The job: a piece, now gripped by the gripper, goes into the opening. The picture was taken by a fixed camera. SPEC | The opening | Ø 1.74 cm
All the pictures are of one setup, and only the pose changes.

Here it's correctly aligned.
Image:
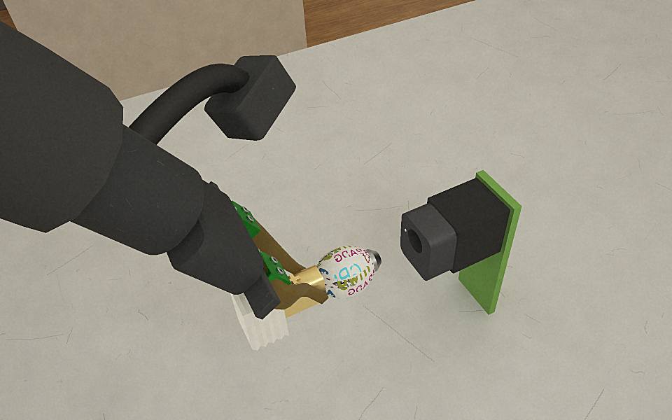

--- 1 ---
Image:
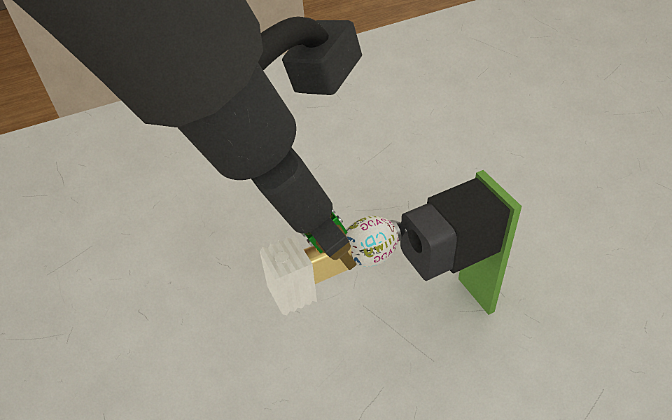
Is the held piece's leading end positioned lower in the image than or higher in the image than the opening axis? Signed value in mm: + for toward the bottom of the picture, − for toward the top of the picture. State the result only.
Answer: -11.9

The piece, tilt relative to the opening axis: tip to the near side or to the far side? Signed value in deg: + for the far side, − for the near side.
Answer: 0

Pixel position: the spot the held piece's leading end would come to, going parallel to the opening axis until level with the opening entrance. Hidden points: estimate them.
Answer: (403, 226)

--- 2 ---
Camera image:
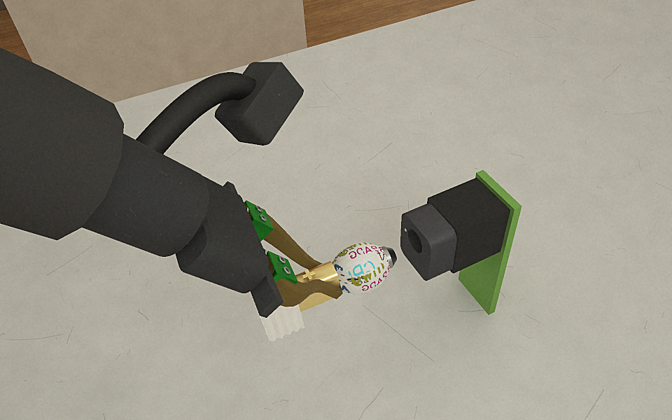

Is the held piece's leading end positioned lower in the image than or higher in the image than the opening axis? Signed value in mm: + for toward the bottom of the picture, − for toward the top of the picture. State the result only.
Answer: 2.4

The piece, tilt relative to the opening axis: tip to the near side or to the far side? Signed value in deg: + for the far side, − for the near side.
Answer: -5

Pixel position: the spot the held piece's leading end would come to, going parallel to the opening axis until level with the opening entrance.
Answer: (414, 245)

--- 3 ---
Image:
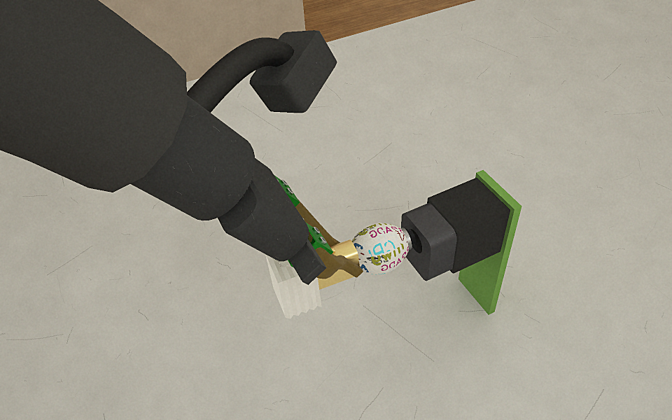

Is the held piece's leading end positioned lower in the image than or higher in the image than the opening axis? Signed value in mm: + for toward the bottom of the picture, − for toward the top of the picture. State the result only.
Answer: -3.5

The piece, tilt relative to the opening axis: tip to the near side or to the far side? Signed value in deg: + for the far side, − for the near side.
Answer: -4

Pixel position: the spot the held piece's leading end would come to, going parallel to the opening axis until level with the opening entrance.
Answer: (413, 235)

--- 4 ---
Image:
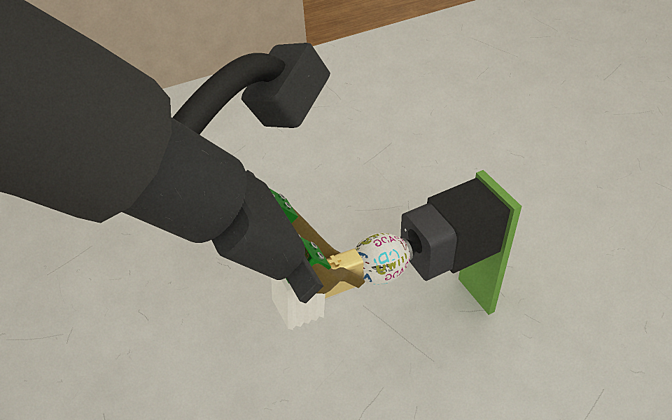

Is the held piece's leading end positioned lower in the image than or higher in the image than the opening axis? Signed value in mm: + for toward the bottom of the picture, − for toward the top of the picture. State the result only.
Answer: 2.8

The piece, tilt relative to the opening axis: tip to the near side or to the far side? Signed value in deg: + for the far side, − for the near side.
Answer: 5

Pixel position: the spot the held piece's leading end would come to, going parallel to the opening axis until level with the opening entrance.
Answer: (415, 245)

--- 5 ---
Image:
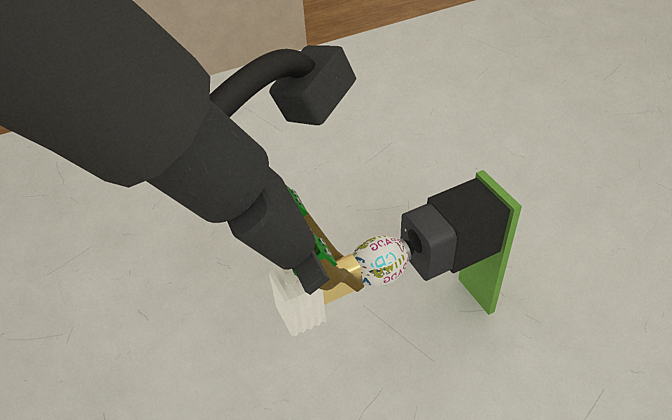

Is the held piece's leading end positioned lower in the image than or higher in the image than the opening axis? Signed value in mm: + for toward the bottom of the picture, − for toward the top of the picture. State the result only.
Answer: 2.4

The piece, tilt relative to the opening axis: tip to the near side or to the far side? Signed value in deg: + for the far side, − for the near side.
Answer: 0

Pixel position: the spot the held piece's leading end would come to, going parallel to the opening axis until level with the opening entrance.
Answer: (413, 245)

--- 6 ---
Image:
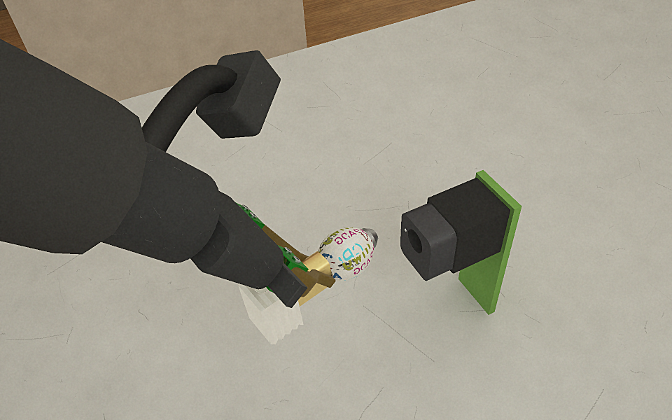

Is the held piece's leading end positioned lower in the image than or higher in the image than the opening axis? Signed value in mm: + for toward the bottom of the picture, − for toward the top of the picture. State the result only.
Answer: -14.9

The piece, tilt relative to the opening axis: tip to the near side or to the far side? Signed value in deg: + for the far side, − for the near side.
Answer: 5

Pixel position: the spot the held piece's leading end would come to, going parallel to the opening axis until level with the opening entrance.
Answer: (401, 222)

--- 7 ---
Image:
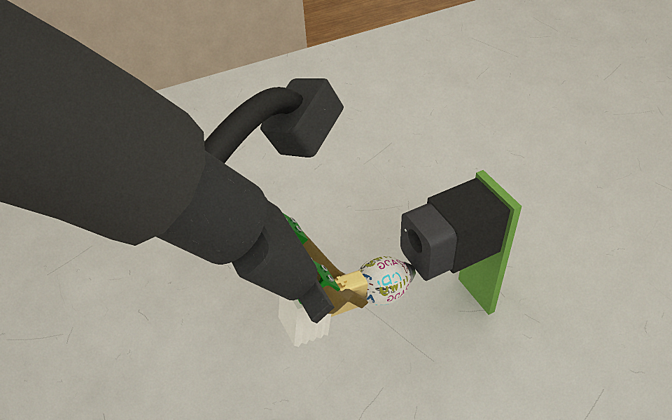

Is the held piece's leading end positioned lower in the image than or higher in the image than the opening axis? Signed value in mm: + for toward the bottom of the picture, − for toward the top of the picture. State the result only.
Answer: 17.1

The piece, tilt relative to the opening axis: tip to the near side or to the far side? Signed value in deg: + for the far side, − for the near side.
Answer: 9

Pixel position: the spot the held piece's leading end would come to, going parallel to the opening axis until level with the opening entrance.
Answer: (413, 269)
